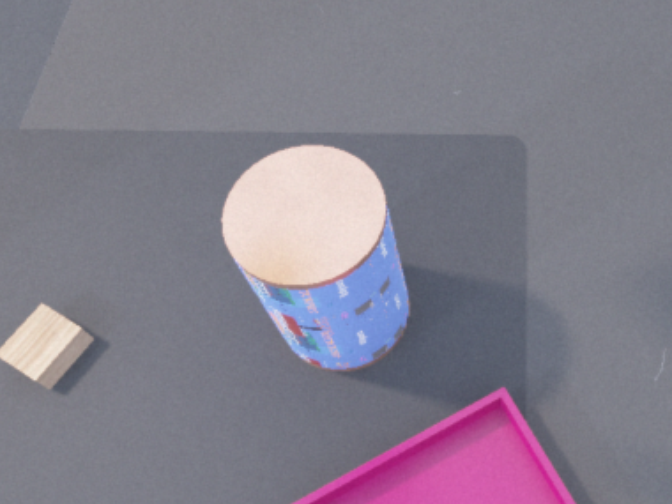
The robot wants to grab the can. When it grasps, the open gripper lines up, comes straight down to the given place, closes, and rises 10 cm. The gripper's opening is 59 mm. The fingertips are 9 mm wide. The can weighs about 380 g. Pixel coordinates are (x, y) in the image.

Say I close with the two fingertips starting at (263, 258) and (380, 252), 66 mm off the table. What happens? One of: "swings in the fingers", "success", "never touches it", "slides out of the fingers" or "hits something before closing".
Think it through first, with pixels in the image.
Way in: a finger hits the can at (376, 213).
Answer: hits something before closing
